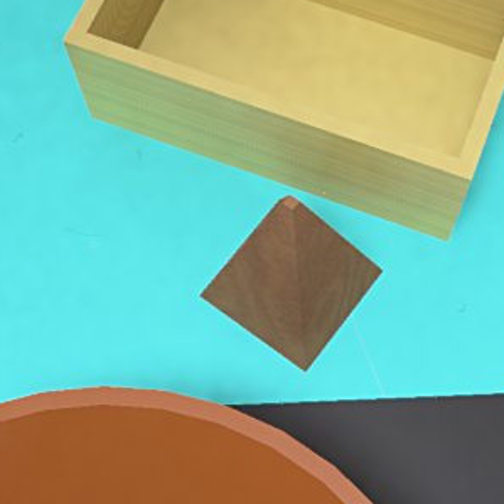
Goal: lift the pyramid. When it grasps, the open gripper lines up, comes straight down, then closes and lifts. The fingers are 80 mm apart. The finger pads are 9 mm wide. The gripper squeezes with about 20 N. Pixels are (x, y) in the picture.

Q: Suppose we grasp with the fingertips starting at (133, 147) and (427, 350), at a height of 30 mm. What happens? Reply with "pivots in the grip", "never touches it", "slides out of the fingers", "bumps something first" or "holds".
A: holds
